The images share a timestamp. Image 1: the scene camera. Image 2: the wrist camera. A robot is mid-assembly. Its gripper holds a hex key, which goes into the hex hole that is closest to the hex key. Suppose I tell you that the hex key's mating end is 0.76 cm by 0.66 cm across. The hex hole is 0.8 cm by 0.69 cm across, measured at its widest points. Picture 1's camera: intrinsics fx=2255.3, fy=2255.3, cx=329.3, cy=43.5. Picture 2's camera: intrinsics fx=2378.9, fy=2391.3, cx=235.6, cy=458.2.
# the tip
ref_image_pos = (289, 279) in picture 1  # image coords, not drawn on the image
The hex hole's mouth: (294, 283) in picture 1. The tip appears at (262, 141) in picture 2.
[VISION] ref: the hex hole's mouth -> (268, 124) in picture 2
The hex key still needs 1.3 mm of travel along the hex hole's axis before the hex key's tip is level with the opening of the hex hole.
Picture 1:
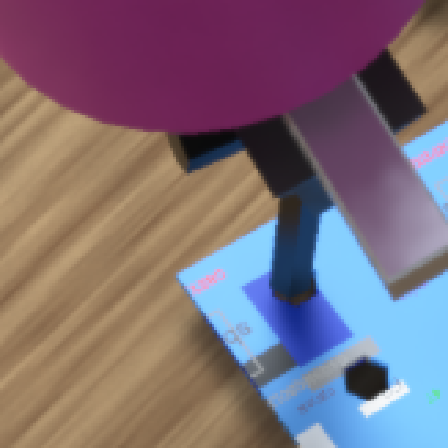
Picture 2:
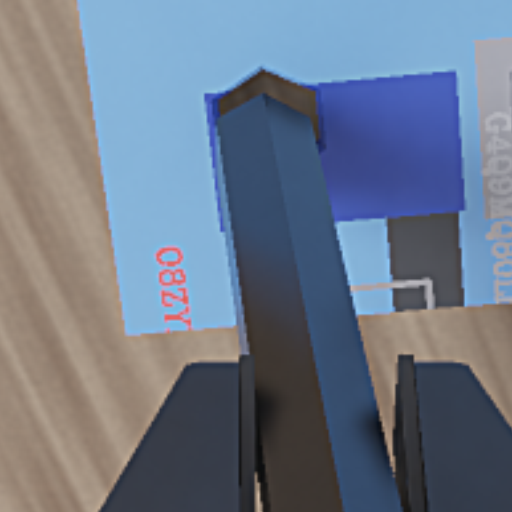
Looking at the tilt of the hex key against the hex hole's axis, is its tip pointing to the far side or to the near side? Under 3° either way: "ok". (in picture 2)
ok
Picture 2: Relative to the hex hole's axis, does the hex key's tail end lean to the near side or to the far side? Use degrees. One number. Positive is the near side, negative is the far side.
1
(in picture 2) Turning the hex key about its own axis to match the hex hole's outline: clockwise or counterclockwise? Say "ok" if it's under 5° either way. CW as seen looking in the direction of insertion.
Counterclockwise
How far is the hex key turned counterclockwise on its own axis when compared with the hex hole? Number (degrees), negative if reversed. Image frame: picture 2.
-6
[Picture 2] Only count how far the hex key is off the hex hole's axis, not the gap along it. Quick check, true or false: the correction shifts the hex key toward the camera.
True
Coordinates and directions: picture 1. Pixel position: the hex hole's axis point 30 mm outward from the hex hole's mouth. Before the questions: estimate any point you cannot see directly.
(297, 187)
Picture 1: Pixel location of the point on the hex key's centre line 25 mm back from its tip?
(299, 210)
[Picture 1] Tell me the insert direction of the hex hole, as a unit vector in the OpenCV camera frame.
[-0.03, 0.58, 0.81]
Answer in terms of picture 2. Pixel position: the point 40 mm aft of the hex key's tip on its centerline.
(312, 417)
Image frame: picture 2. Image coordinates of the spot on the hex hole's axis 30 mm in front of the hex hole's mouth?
(262, 317)
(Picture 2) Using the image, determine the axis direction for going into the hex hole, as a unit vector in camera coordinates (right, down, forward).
[0.02, -0.50, 0.86]
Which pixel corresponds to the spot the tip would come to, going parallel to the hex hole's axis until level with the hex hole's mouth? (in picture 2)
(262, 134)
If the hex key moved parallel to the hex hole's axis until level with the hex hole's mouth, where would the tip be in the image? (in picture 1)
(289, 283)
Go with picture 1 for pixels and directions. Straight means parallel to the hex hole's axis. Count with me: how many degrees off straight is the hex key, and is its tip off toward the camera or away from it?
4 degrees, away from the camera.
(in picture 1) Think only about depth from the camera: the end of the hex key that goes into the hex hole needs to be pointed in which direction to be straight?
Toward the camera
